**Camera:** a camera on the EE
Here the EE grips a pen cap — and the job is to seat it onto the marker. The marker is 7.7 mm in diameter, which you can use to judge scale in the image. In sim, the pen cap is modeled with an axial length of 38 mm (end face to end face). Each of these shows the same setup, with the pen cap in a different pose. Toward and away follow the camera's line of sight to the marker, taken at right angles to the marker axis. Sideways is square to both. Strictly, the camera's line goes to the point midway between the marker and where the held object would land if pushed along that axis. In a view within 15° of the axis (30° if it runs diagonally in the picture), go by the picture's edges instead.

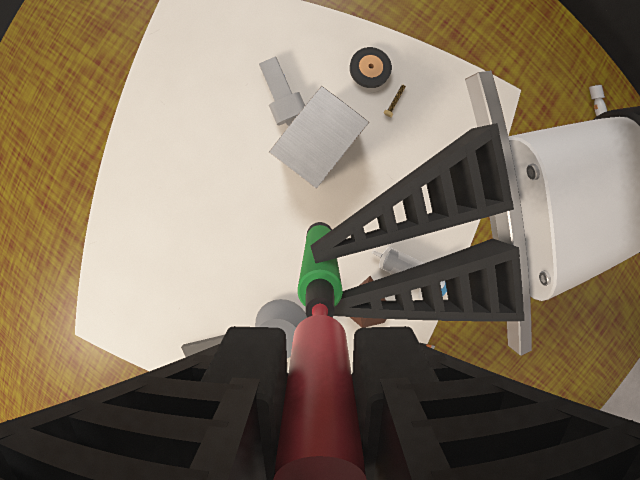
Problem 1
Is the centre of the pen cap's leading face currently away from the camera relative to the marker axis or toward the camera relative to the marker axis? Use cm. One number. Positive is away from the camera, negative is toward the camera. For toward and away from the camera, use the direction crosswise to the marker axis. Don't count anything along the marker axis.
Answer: 0.0
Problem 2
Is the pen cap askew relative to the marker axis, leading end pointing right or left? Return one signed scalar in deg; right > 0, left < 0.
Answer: 0.0
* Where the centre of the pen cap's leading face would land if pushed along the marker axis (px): [319, 327]
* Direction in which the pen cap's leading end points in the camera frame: [0.00, -0.21, 0.98]

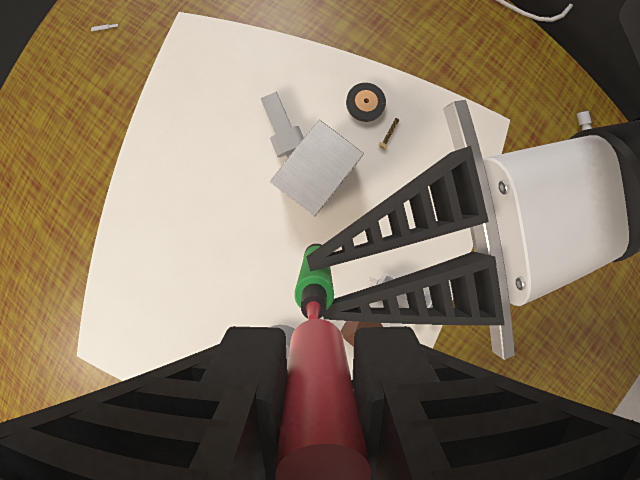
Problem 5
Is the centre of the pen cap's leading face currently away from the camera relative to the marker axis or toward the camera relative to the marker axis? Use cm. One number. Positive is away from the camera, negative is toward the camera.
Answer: -0.1
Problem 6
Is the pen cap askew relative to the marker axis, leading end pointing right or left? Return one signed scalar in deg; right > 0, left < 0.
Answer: -1.6
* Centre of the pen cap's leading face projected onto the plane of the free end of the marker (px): [317, 316]
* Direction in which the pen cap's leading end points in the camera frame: [-0.03, -0.15, 0.99]

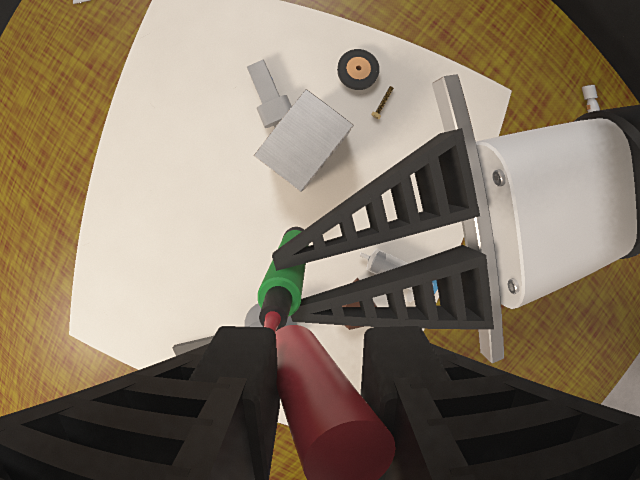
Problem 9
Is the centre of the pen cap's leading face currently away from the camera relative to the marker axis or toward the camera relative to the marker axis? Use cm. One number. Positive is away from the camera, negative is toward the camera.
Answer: -0.2
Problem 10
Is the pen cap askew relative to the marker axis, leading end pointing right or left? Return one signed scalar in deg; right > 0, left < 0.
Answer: -11.3
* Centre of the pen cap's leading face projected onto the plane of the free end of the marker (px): [294, 334]
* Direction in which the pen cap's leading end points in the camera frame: [-0.24, -0.05, 0.97]

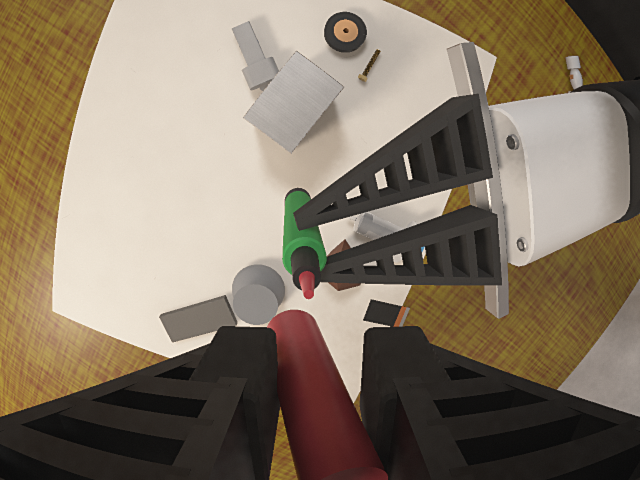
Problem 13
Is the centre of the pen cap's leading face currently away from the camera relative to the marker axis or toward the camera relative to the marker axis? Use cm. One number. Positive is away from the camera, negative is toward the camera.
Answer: 0.3
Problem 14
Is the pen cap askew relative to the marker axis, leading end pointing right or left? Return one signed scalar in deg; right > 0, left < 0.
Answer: -8.8
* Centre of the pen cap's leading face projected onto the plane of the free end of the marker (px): [291, 308]
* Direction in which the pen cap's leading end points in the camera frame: [-0.23, -0.32, 0.92]

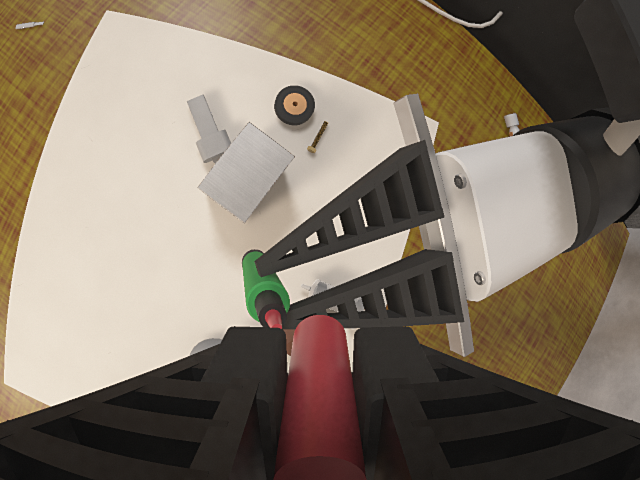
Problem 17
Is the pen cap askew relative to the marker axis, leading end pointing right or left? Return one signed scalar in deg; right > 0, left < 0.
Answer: 14.8
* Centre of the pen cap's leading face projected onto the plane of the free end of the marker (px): [312, 326]
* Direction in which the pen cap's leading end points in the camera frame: [0.00, -0.21, 0.98]

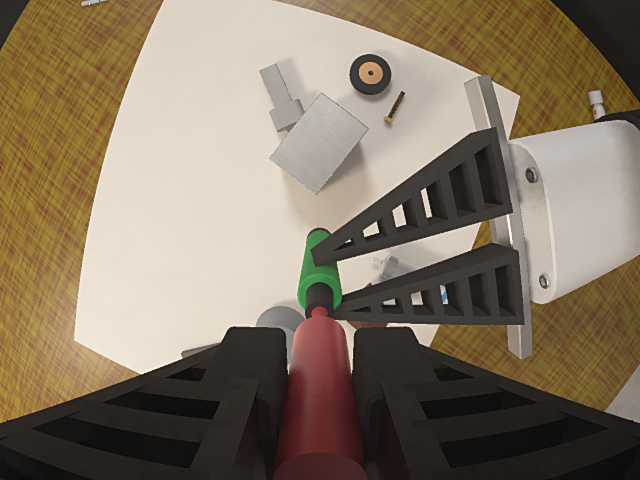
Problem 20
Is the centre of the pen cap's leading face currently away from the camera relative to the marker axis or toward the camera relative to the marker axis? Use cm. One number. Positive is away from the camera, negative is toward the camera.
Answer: 0.0
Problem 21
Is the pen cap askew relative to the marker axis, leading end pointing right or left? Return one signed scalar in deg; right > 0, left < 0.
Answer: 0.1
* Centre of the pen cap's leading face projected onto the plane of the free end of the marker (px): [320, 329]
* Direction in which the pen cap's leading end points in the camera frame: [0.00, -0.19, 0.98]

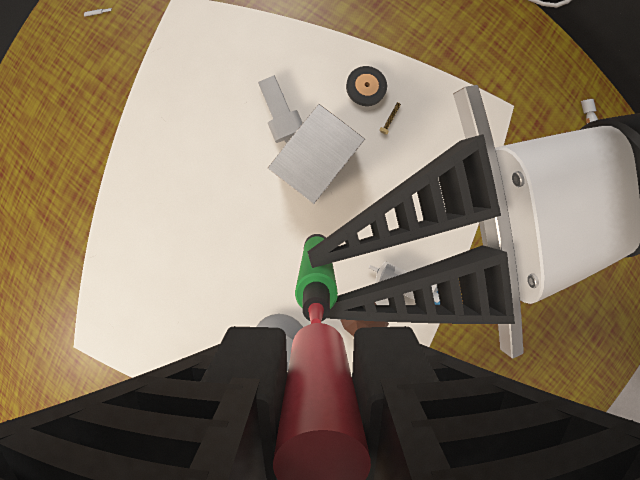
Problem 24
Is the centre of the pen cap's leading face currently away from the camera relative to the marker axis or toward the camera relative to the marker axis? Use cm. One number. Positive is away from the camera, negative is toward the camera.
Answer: 0.1
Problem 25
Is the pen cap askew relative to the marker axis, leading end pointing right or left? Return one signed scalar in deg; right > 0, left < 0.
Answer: -0.5
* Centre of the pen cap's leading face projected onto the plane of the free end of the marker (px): [318, 328]
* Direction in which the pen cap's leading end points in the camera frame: [-0.01, -0.08, 1.00]

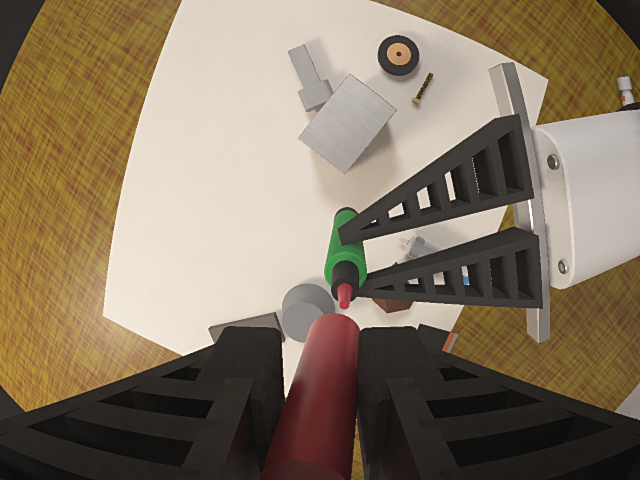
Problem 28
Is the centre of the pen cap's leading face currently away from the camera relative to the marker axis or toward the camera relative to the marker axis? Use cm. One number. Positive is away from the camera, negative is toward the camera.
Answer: 0.2
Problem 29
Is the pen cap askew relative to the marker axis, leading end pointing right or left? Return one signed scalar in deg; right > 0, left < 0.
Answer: 3.0
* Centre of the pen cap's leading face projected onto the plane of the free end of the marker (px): [337, 312]
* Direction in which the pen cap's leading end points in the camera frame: [0.13, -0.25, 0.96]
